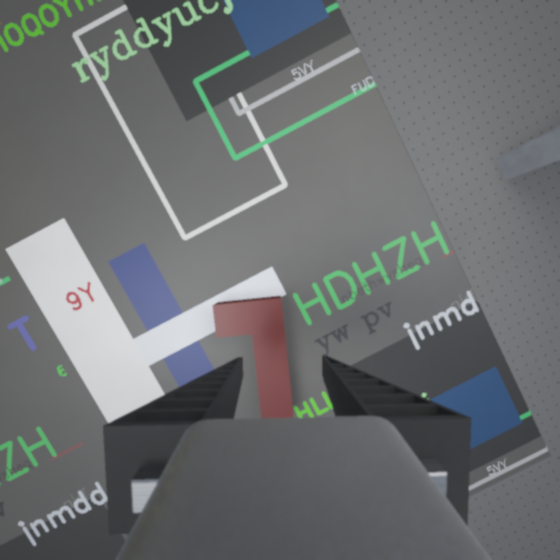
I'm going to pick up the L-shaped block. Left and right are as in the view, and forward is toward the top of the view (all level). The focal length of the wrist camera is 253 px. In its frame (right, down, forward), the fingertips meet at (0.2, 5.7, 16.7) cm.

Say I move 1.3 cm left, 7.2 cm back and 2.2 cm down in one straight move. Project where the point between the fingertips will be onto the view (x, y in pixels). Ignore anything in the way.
(264, 446)

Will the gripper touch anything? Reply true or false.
false
